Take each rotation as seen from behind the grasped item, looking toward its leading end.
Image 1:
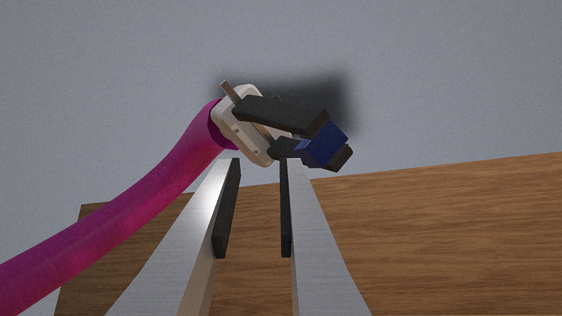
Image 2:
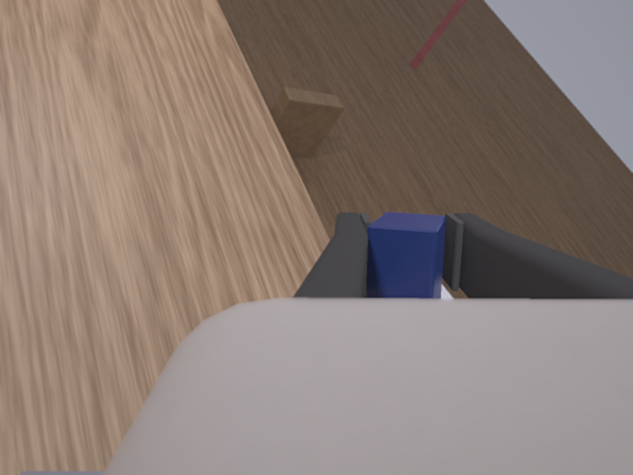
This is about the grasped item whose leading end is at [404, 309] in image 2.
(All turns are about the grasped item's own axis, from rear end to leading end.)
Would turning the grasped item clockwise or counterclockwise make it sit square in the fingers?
counterclockwise
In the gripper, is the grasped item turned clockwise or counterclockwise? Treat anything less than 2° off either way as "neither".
clockwise
